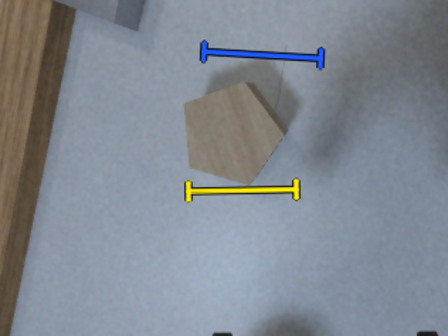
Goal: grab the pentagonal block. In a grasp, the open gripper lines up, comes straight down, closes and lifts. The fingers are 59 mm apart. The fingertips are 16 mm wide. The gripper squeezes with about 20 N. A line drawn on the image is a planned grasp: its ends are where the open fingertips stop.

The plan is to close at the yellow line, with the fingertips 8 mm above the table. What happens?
A finger catches its edge, and pushes it aside.
